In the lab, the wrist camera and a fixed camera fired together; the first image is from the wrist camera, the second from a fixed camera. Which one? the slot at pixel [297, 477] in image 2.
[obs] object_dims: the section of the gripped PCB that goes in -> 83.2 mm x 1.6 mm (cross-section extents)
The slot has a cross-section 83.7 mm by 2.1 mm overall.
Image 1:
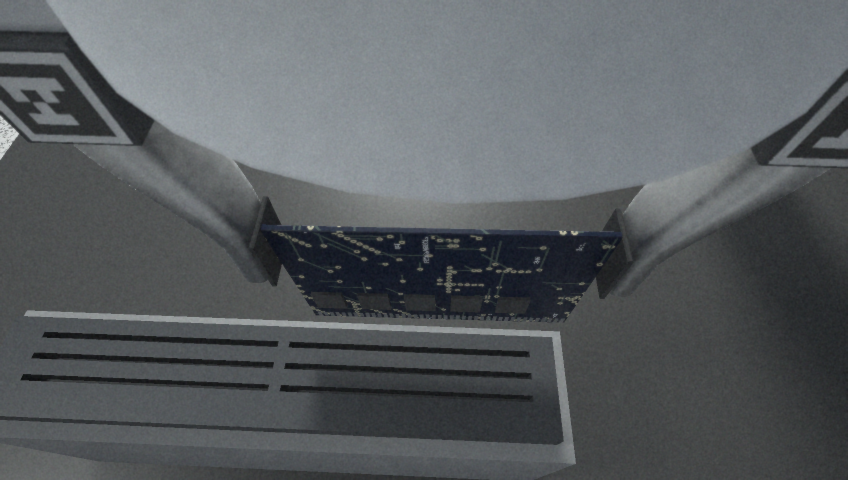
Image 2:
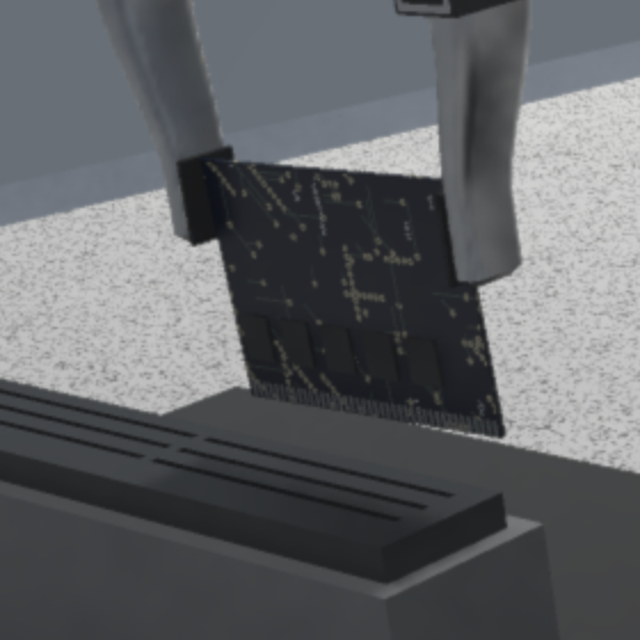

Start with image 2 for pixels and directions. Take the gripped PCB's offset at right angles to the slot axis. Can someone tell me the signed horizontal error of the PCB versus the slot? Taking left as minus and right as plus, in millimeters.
+18.3 mm

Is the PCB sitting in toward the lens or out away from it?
out

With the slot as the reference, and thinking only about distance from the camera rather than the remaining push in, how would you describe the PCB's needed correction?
Closer to the camera

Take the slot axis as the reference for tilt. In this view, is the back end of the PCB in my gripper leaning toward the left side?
Yes
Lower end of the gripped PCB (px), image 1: (438, 317)
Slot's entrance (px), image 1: (407, 370)
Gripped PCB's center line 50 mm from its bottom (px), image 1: (438, 243)
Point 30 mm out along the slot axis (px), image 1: (404, 340)
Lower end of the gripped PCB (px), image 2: (373, 415)
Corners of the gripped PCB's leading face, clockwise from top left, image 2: (256, 397), (262, 394), (500, 435), (494, 438)
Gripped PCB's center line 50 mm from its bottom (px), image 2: (328, 195)
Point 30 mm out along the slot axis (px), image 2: (275, 346)
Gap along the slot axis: 10.5 mm
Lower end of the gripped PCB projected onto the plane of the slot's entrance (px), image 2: (380, 460)
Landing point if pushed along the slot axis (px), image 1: (437, 328)
